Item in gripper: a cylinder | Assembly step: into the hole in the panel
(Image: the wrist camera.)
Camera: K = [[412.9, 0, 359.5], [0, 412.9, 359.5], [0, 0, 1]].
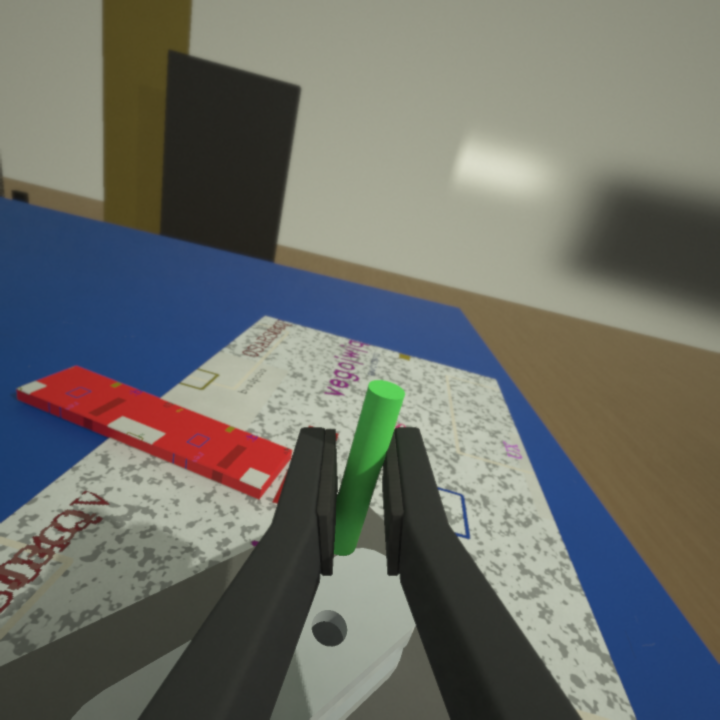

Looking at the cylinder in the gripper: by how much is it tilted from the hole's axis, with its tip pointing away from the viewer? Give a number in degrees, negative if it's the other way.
0

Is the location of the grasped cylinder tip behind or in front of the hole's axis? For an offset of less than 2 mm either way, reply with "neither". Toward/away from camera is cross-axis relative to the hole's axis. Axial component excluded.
Behind

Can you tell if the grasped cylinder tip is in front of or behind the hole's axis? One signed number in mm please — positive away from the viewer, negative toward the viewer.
+6

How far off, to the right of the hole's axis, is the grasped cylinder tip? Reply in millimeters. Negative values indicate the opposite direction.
-4

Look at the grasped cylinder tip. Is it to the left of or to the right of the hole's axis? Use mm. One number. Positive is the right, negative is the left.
-4

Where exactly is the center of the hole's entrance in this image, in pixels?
[329, 627]

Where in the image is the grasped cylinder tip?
[340, 542]

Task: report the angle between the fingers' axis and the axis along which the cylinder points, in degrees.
96°

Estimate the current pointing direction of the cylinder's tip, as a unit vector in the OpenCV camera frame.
[-0.23, 0.89, 0.39]

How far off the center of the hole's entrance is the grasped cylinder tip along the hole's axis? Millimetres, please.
22 mm

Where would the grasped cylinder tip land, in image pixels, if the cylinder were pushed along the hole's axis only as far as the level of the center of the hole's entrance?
[323, 601]
